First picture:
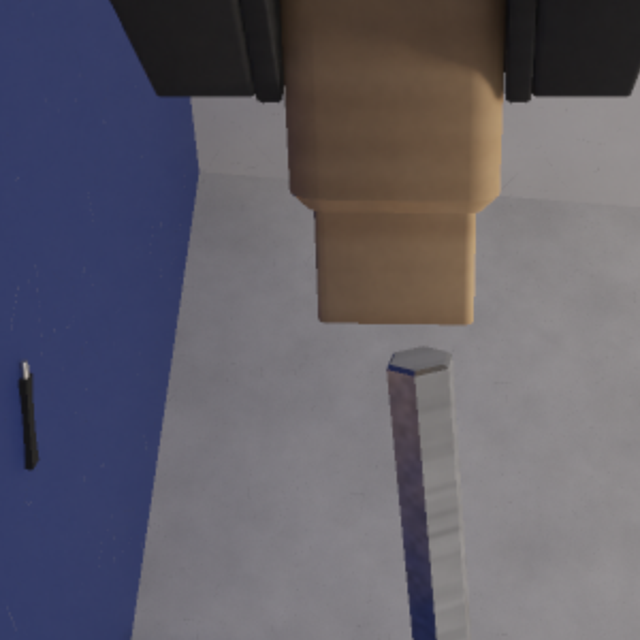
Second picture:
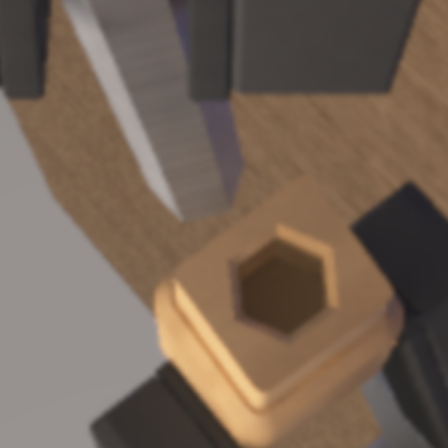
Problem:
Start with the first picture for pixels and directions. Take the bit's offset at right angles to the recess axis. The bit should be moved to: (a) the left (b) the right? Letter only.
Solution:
a
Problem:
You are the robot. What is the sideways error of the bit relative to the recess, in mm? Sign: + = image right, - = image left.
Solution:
+2 mm
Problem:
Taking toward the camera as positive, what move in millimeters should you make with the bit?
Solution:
7 mm
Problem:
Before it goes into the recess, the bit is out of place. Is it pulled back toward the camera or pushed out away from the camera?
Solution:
Pushed out
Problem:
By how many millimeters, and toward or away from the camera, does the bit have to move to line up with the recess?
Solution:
7 mm toward the camera.
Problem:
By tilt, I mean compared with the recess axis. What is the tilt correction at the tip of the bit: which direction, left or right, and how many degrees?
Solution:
Right, 4°
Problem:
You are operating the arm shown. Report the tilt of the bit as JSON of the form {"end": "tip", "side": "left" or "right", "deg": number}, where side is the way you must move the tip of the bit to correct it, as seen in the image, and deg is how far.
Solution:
{"end": "tip", "side": "right", "deg": 4}
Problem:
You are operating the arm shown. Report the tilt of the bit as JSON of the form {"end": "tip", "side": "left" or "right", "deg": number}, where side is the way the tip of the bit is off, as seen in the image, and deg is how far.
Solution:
{"end": "tip", "side": "left", "deg": 4}
